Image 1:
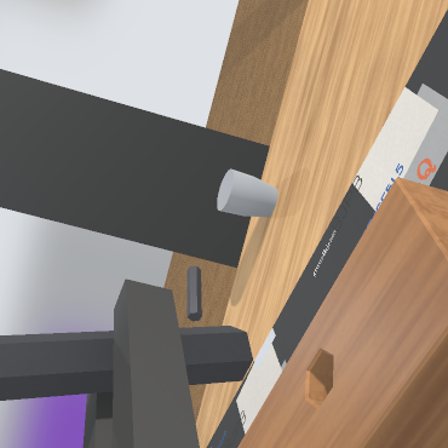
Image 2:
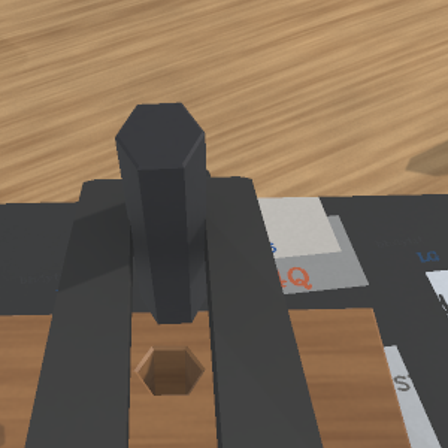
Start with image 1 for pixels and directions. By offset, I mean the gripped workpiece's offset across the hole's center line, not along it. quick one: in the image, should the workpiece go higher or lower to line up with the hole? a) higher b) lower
b
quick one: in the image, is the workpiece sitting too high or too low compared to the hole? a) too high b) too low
a
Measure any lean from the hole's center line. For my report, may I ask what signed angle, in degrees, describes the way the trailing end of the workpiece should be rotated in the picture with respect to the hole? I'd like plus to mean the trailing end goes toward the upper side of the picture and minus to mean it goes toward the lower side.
+14°
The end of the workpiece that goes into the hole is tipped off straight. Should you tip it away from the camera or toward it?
toward
